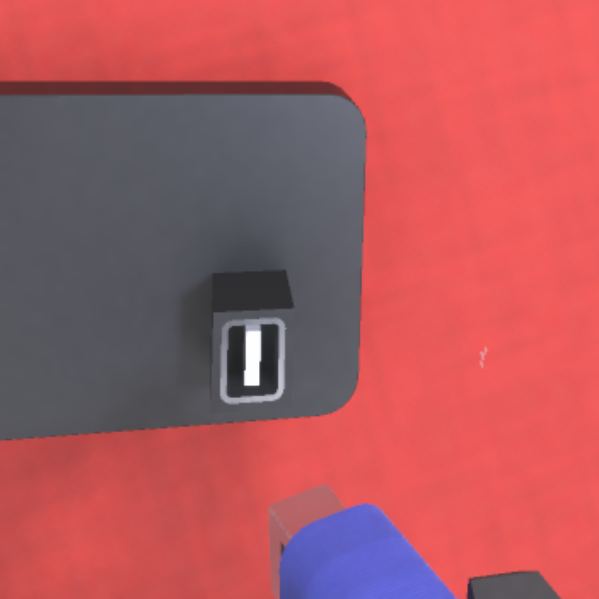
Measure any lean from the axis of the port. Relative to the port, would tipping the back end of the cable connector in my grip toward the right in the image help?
No
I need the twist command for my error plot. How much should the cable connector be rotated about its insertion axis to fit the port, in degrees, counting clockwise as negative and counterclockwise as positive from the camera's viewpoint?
-4°
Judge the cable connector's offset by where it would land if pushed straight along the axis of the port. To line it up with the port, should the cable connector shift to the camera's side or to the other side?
the camera's side
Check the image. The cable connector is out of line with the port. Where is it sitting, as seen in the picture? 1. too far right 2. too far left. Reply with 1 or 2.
1
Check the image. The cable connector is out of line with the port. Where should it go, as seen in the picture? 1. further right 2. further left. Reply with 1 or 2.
2
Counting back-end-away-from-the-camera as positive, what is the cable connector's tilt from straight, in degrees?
5 degrees
